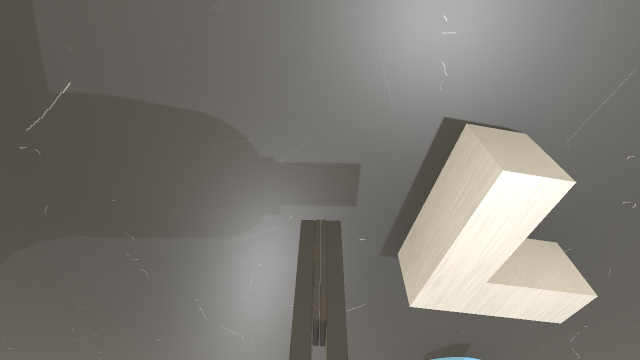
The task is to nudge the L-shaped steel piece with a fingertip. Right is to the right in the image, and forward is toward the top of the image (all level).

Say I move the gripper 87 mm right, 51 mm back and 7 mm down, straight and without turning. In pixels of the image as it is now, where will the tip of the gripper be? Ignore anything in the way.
(494, 293)

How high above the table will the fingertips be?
17 mm

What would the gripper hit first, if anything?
The L-shaped steel piece

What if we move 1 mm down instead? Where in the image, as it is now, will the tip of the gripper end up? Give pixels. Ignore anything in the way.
(320, 231)

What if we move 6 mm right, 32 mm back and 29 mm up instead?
(334, 350)
